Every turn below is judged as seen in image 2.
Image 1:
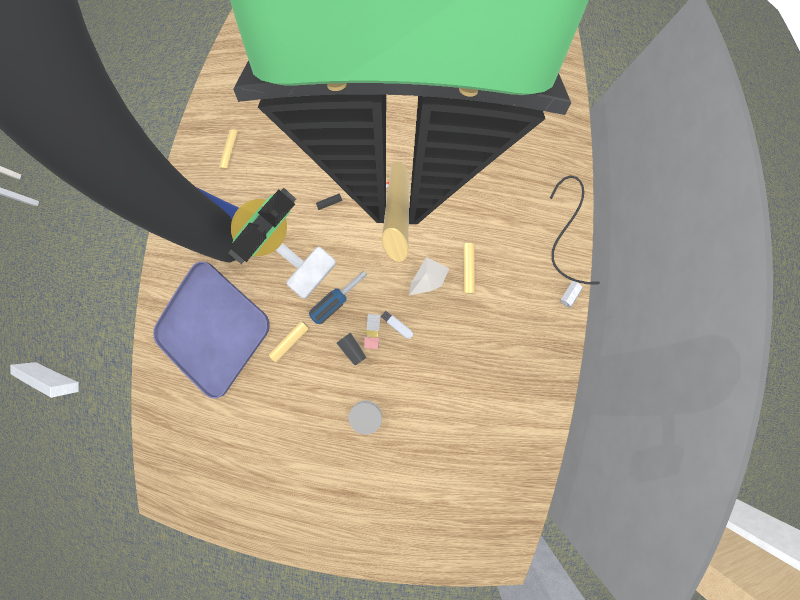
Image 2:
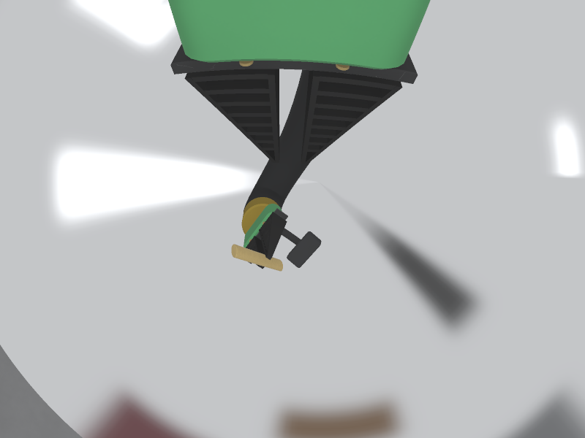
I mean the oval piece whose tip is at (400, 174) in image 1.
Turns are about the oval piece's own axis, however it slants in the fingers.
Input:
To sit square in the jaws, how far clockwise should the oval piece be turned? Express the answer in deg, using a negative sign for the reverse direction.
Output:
-19

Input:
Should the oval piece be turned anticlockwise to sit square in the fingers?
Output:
yes
